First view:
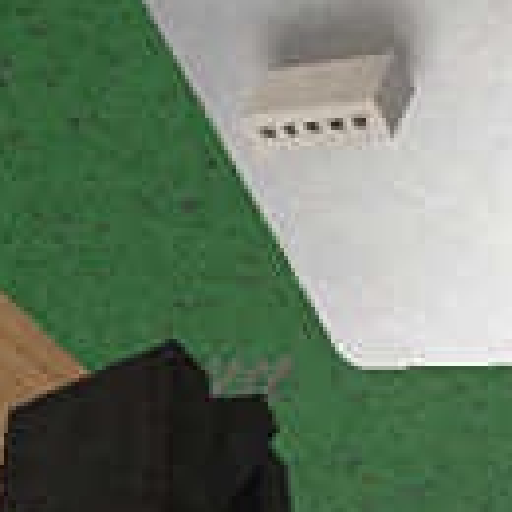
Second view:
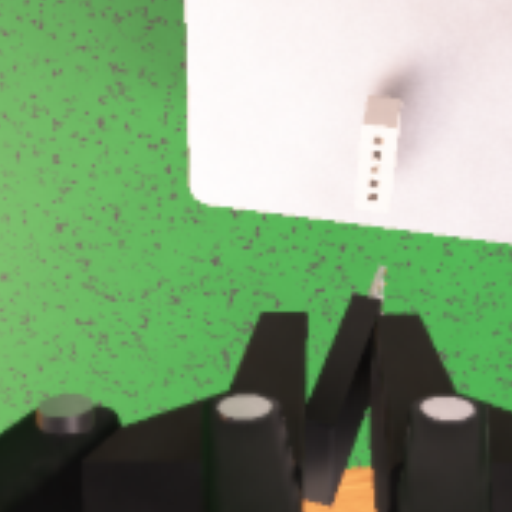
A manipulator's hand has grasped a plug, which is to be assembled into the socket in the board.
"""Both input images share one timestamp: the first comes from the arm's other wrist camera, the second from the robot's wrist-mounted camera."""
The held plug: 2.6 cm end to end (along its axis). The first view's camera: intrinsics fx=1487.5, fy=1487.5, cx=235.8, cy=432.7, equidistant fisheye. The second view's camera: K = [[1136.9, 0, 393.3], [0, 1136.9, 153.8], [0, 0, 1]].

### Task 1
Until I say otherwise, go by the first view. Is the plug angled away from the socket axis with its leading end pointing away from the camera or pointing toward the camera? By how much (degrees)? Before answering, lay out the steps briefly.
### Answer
Leading end at (239, 361)
10 mm back along its center line: (184, 437)
If it were straight, that would be at (195, 451)
The difference has a component of 5.8 px toward the camera
At about 6.51 px/mm, that's 5.8 / 6.51 = 0.9 mm
Its back end leans asin(0.9 / 10) = 5° that way, so its leading end points away from the camera
Final answer: away, 5 degrees
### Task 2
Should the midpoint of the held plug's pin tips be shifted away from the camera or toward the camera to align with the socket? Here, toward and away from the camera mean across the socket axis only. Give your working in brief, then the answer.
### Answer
The first view: leading end at (239, 361), socket at (313, 128)
The second view: leading end at (381, 298), socket at (375, 169)
Let g be the gap along the axis, d the offset away from the first view's camera, and s the offset to the right in the first view
s ≈ 3.5 mm
In the first view it looks 20.4 mm out along the axis: 0.71 g + 0.71 d - 0.01 s = 20.4
In the second view it looks 3.6 mm across the axis (right is positive): 0.78 d + 0.63 s = 3.6
Solving: g = 27.0 mm, d = 1.8 mm
Final answer: toward
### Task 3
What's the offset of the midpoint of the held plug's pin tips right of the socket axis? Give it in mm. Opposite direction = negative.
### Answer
+3.5
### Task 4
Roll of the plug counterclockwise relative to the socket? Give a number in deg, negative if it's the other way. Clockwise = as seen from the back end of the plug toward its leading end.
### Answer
+2
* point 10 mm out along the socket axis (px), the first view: (278, 197)
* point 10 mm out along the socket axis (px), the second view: (366, 214)
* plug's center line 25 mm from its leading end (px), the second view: (317, 461)
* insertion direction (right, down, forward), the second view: [0.10, -0.59, 0.80]
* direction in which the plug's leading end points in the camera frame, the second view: [0.26, -0.59, 0.77]
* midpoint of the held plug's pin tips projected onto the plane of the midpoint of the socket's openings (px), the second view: (401, 165)
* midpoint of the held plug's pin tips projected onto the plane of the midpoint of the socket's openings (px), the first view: (340, 156)
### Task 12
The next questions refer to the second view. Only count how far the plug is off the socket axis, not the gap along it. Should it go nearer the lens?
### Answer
No
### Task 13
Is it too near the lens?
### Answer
Yes
